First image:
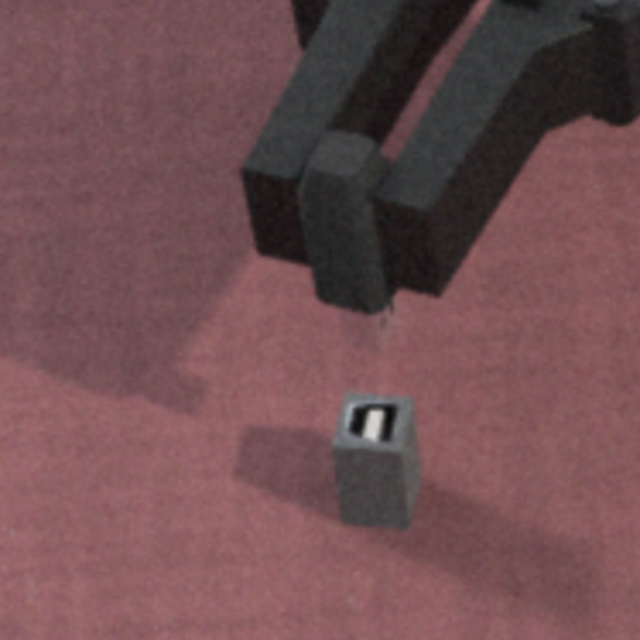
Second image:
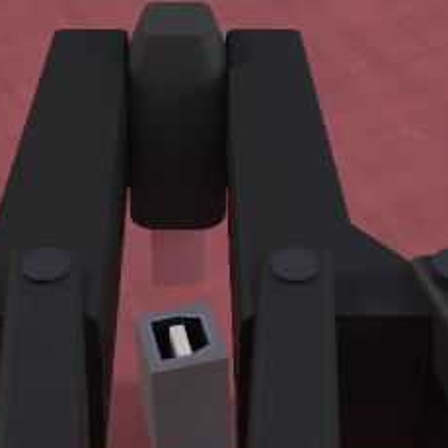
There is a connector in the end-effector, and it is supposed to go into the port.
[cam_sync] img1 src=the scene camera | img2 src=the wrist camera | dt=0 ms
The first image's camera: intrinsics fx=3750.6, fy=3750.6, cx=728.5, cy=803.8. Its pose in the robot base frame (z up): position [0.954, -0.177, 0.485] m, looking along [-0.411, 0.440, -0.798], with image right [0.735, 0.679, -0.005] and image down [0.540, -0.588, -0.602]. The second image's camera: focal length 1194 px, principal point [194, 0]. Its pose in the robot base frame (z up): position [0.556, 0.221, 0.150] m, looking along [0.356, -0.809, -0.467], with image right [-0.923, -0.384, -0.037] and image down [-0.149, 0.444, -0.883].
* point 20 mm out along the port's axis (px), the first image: [362, 338]
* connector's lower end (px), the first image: [371, 334]
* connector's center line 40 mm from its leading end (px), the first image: [341, 155]
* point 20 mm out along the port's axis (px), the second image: [174, 232]
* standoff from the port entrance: 16.6 mm
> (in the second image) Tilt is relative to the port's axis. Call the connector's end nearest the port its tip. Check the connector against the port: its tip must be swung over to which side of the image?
Right
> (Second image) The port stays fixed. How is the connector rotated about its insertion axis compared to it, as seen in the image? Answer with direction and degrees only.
clockwise 14 degrees
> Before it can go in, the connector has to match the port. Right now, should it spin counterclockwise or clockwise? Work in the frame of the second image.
counterclockwise
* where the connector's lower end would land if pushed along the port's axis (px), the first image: [379, 403]
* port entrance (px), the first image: [372, 421]
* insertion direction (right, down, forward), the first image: [0.00, 0.60, 0.80]
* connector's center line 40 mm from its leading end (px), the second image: [176, 22]
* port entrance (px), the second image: [180, 336]
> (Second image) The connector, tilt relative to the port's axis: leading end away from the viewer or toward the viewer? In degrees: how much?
toward, 1°
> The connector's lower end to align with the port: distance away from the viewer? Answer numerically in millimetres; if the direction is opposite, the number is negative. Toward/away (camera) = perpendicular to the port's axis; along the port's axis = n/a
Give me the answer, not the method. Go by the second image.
4.1
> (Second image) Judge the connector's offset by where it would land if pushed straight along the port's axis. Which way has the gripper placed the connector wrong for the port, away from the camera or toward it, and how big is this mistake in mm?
Toward the camera, 4.1 mm.
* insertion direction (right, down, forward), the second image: [0.04, 0.88, 0.47]
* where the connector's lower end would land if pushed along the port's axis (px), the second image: [183, 355]
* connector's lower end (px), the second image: [178, 269]
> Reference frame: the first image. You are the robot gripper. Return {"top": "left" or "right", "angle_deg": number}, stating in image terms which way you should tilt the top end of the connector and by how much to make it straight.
{"top": "right", "angle_deg": 2}
